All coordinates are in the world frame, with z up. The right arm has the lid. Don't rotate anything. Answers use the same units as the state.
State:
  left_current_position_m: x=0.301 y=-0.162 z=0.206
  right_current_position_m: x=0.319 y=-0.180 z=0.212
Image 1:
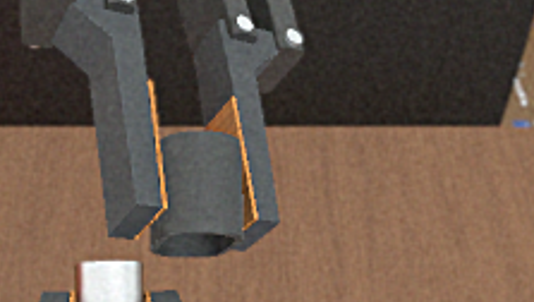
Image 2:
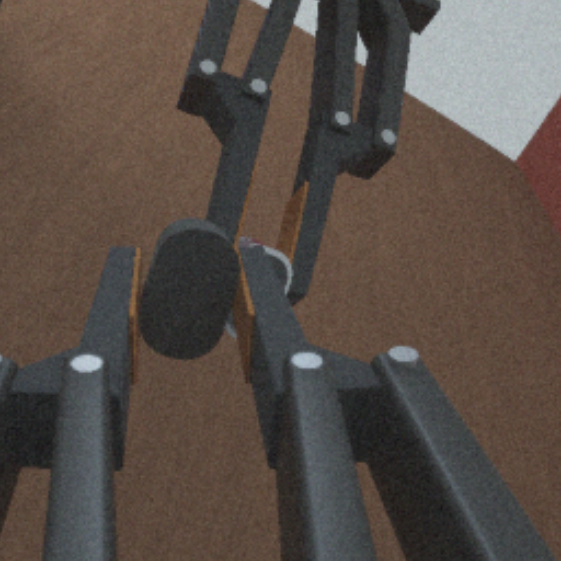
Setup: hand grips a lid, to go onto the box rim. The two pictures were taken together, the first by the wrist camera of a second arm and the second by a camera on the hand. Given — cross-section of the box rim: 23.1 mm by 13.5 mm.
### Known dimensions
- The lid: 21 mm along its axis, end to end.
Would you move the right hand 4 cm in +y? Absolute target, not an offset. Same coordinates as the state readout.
x=0.319 y=-0.140 z=0.212
